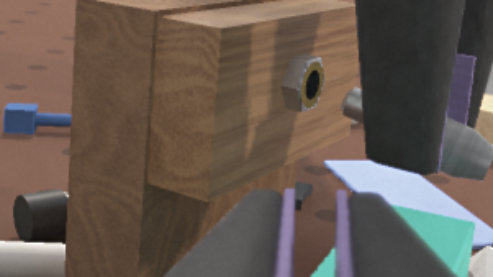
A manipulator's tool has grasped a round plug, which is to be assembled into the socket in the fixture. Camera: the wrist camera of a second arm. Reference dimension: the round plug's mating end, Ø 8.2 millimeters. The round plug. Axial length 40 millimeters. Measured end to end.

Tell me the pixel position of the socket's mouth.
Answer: [312, 84]
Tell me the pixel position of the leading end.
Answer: [345, 99]
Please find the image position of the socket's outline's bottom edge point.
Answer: [309, 99]
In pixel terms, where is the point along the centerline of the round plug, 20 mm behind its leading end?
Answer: [415, 131]
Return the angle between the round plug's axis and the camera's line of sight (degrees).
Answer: 81
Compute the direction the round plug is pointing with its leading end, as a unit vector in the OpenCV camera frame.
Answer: [-0.87, -0.40, 0.28]
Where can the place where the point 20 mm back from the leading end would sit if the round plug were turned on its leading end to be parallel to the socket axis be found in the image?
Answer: [416, 114]
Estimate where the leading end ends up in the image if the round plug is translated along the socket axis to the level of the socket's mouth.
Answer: [297, 89]
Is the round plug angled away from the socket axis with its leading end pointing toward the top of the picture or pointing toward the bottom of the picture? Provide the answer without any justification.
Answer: Up
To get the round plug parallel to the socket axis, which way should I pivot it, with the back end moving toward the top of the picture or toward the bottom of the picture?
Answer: Up
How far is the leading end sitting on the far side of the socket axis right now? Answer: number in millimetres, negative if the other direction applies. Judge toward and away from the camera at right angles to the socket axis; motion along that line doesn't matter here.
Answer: -8.7
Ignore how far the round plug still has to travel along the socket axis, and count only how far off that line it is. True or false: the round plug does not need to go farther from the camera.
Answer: False
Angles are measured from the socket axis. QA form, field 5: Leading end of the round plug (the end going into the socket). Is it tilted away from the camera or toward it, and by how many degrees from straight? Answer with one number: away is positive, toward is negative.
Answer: -13°
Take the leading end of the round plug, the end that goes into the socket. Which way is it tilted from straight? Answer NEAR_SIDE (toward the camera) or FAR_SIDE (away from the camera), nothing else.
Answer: NEAR_SIDE
